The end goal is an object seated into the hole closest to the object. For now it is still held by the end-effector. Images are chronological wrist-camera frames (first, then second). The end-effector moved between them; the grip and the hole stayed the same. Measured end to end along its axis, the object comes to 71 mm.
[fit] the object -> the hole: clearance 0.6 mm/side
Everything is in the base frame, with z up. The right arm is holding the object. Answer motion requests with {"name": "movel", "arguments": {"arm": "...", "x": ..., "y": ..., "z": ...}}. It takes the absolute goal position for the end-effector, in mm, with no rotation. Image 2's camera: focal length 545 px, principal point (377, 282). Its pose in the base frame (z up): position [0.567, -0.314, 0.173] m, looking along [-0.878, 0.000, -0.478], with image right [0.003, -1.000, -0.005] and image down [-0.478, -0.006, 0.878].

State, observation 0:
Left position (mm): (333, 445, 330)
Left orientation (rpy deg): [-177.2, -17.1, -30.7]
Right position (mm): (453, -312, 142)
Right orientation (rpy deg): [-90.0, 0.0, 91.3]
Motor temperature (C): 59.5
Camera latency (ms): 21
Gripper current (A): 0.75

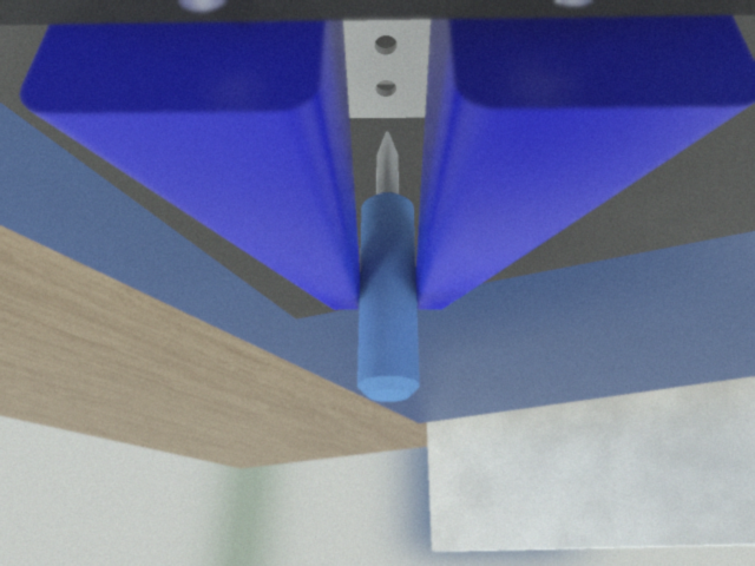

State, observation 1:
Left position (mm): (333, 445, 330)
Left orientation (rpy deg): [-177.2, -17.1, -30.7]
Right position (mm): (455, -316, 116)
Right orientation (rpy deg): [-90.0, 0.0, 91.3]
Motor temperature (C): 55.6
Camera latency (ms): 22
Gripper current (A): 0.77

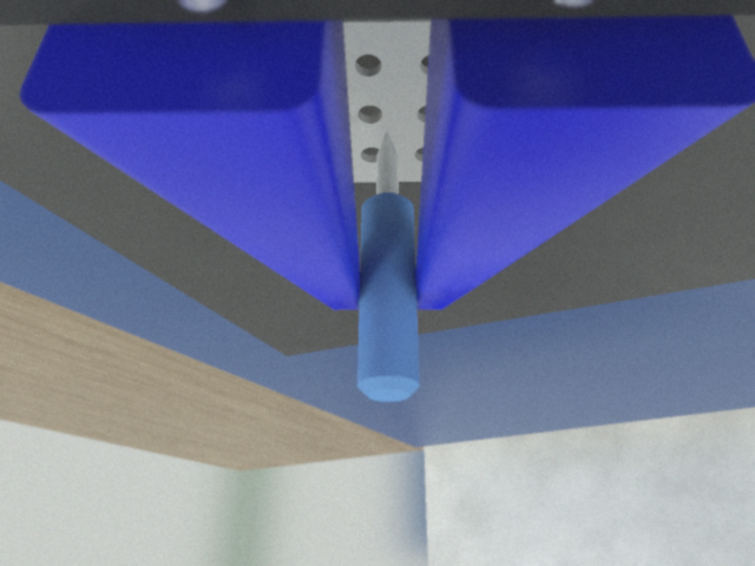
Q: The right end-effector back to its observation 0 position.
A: {"name": "movel", "arguments": {"arm": "right", "x": 453, "y": -312, "z": 142}}

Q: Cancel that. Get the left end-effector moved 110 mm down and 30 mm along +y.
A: {"name": "movel", "arguments": {"arm": "left", "x": 333, "y": 475, "z": 220}}
